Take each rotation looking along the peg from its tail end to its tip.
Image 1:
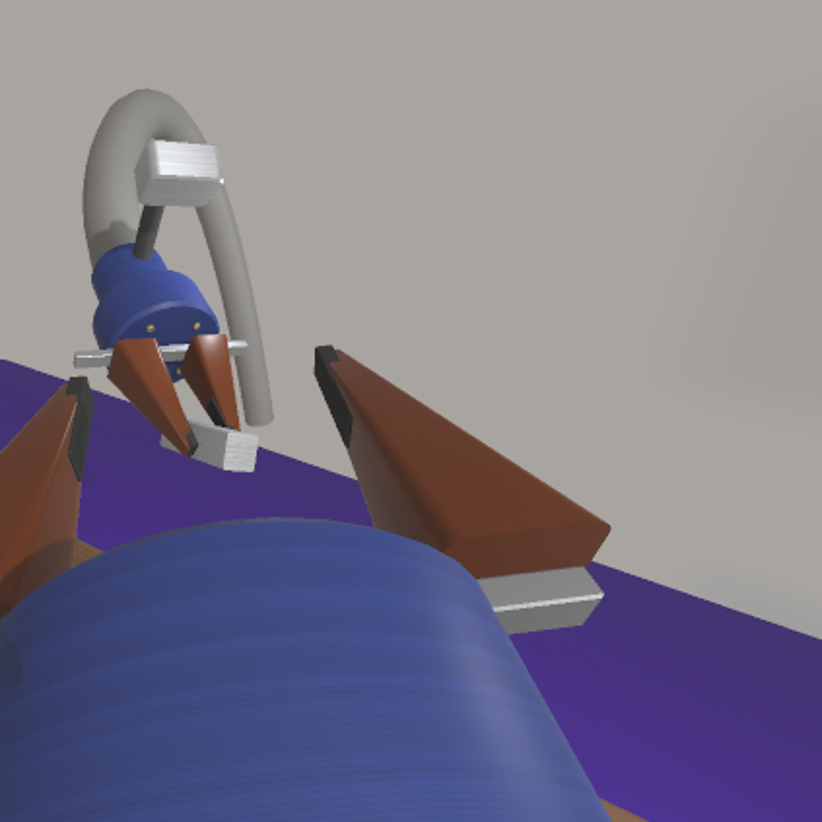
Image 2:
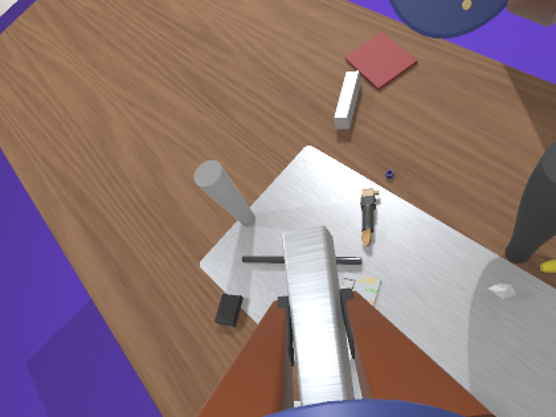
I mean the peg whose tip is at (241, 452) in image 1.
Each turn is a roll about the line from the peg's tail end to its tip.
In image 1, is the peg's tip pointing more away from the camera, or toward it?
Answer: Toward

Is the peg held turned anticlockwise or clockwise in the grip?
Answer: Anticlockwise
